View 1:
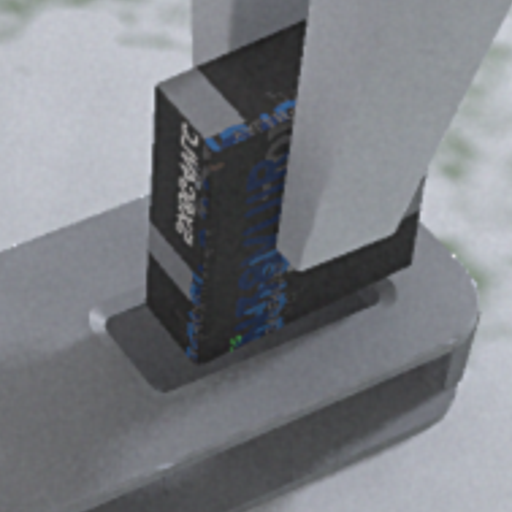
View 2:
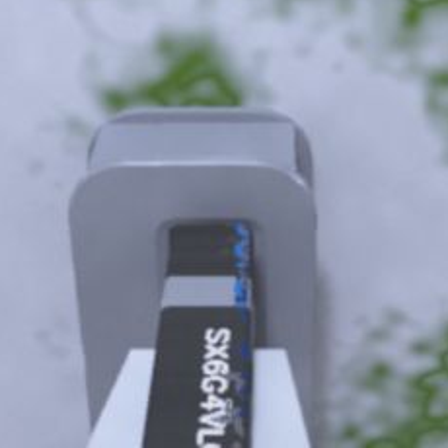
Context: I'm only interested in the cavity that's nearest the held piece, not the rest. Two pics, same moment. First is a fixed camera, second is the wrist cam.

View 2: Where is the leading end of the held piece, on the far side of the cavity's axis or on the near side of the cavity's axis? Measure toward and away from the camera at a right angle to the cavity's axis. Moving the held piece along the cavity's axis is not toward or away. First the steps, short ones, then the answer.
View 2: leading end at (215, 304), cavity at (213, 313)
View 1: leading end at (279, 281), cavity at (244, 305)
Let g be the gap along the axis, d the offset away from view 2's camera, and s the offset to the right in view 2
s ≈ 0.2 mm
In view 2 it looks -1.5 mm out along the axis: 0.68 g + 0.74 d = -1.5
In view 1 it looks 3.8 mm out along the axis: 0.68 g - 0.43 d - 0.59 s = 3.8
Solving: g = 2.8 mm, d = -4.6 mm
=> near side

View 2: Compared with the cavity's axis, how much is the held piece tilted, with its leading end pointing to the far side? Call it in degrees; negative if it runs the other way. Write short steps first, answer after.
If it were straight, the held piece would be seen about 42° from end-on
It's seen about 47° from end-on
Its back end leans 47 - 42 = 5° to the far side, so its leading end points to the near side
=> -5

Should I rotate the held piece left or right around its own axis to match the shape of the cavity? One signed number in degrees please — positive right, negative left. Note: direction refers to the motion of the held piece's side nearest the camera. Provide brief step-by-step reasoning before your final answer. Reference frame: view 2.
Across its leading end, its midline runs from (176, 304) to (253, 304)
Matched to the cavity, that would run from (176, 304) to (253, 304)
So it's rolled about 0°
=> 0

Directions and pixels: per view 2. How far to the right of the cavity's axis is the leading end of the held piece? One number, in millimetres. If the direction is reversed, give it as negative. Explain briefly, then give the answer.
Leading end at (215, 304), cavity at (213, 313)
Gap along the axis ≈ 2.8 mm
Pushed straight in, it lands at (216, 292)
Its miss has a component of 1.2 px right
Scale that way ≈ 6.06 px/mm
Offset = 1.2 / 6.06 = 0.2 mm
=> 0.2

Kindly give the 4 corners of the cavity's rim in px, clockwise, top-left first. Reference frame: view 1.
(99, 316), (322, 225), (387, 295), (159, 391)

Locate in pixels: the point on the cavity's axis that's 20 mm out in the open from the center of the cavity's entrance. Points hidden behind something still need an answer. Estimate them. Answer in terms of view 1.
(264, 193)

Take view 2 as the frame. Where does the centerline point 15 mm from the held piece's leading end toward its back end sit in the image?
(209, 384)

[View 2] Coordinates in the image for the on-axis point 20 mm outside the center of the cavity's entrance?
(204, 414)

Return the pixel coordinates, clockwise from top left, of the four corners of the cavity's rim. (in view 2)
(166, 228), (253, 228), (255, 392), (176, 392)

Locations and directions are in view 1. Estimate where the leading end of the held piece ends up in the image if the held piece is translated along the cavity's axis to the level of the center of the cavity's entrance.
(276, 296)
